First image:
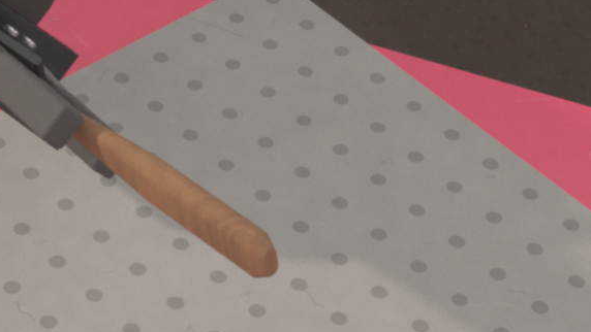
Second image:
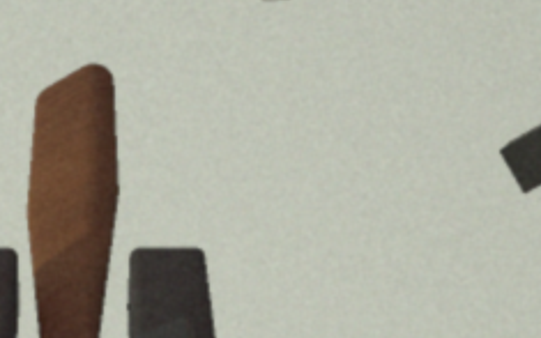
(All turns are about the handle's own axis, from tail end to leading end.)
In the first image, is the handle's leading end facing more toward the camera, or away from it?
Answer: toward
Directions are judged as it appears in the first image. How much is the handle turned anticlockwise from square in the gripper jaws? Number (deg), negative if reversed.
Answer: -31.1
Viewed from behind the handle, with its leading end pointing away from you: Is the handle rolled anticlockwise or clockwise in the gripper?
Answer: anticlockwise
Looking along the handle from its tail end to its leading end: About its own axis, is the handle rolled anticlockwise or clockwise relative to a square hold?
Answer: anticlockwise
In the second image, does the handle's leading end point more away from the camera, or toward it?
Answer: away
